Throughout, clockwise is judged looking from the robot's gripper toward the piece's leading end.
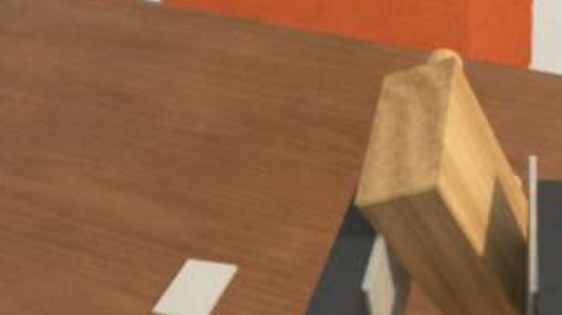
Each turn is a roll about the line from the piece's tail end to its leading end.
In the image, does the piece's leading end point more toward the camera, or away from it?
Away
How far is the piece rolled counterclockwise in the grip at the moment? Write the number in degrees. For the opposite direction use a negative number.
19.9
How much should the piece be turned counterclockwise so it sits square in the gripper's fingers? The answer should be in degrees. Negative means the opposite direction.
-19.9
